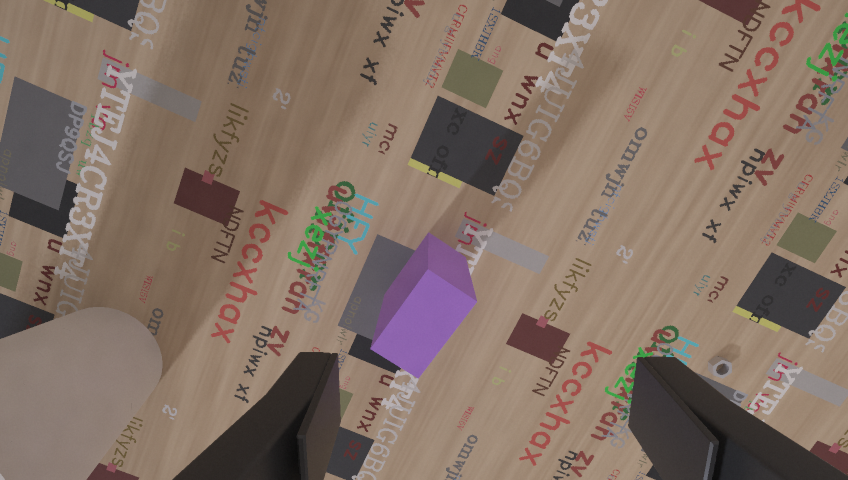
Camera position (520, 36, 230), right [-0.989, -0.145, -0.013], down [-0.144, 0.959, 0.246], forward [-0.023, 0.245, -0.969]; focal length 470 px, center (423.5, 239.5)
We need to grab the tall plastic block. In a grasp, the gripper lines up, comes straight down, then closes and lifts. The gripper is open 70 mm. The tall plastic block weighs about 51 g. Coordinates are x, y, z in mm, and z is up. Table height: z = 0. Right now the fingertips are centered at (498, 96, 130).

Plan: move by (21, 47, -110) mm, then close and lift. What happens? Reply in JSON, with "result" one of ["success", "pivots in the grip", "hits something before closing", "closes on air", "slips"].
{"result": "slips"}

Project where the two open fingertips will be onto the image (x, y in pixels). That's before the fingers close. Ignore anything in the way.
(329, 342) and (472, 344)

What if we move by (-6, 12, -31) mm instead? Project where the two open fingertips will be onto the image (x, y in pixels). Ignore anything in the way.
(373, 367) and (599, 370)

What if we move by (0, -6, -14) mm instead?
(352, 338) and (614, 341)

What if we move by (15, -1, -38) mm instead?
(316, 313) and (536, 316)
